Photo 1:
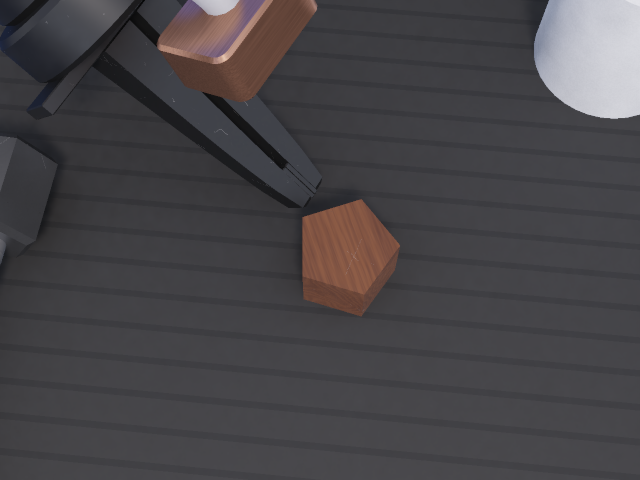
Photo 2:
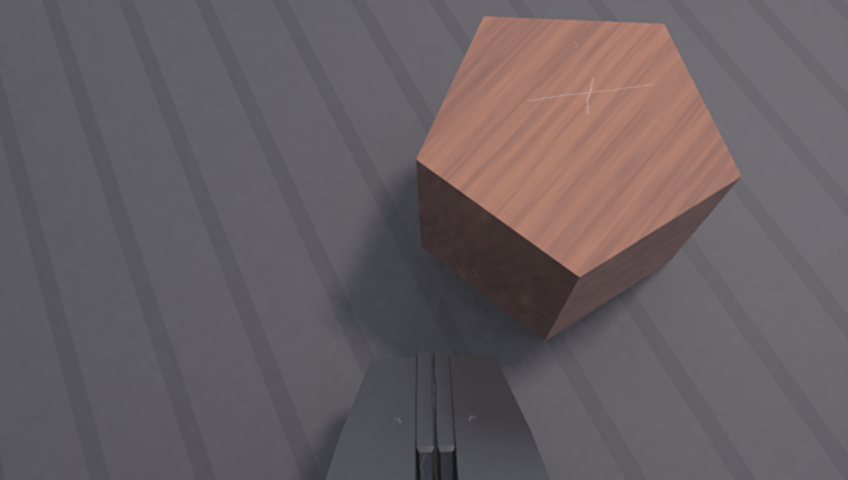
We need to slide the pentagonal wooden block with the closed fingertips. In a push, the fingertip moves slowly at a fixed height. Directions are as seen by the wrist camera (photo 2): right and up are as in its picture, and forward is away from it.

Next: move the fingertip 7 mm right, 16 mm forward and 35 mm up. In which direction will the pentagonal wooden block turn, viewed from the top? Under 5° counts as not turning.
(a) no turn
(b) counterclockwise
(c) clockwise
c

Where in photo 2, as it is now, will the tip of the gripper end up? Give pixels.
(472, 168)

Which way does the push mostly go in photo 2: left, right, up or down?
up

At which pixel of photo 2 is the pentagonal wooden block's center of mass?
(558, 176)

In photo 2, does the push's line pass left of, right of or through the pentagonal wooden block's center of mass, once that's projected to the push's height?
Left of it

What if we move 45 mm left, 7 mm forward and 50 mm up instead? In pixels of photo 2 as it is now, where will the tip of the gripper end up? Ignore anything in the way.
(162, 75)
